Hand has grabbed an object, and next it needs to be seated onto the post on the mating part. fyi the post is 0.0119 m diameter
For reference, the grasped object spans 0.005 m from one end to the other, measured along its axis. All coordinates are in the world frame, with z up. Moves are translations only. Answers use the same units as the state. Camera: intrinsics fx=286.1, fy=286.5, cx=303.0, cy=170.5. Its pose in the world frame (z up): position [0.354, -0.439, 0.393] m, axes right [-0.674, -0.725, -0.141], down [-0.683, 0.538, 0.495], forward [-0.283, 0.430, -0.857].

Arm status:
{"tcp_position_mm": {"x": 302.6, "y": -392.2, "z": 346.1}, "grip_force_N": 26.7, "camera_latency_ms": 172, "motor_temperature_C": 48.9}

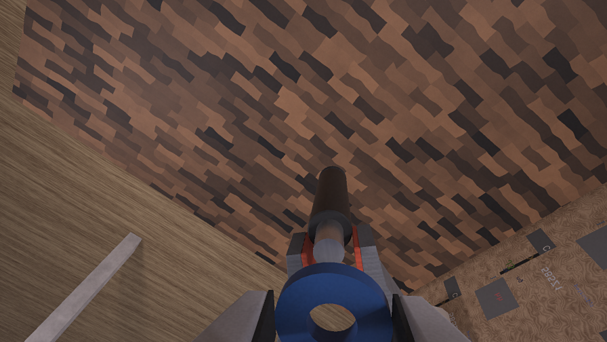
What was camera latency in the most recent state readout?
172 ms
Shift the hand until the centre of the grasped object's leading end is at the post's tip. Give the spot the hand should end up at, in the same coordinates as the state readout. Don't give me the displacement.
{"x": 298.5, "y": -384.7, "z": 317.1}
